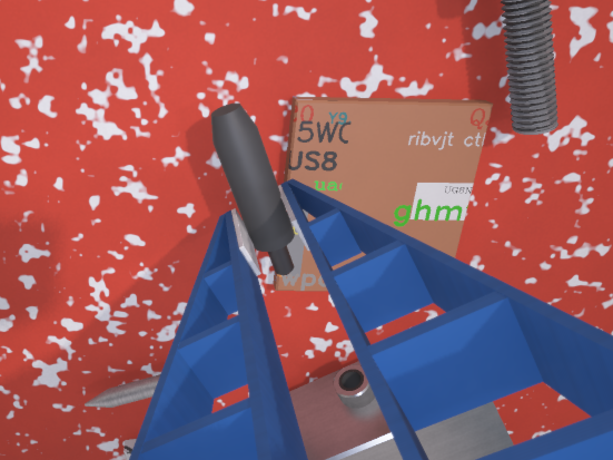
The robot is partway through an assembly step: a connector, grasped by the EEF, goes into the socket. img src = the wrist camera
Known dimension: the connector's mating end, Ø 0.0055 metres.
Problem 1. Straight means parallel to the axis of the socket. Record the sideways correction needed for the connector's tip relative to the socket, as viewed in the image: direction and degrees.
Right, 9°
